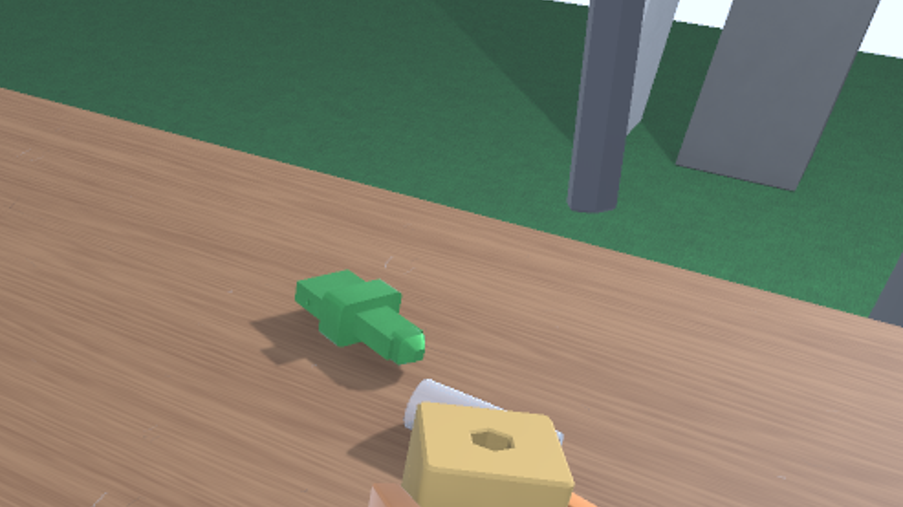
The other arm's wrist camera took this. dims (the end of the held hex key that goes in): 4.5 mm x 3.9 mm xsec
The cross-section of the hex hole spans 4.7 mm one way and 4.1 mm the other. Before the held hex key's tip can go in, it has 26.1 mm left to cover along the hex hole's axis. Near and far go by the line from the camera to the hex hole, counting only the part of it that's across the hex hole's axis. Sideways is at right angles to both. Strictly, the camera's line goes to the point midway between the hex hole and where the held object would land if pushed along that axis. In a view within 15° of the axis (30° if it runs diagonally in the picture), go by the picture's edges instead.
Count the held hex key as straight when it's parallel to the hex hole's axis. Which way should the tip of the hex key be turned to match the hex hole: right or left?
Left
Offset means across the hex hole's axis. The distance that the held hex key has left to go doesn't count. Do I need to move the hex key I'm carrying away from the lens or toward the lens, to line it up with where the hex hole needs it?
I need to move it away from the lens.
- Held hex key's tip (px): (590, 207)
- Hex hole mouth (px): (491, 439)
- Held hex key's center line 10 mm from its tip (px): (605, 91)
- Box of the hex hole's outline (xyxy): [471, 429, 512, 449]
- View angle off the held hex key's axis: 74.3 degrees
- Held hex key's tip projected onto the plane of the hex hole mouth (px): (523, 454)
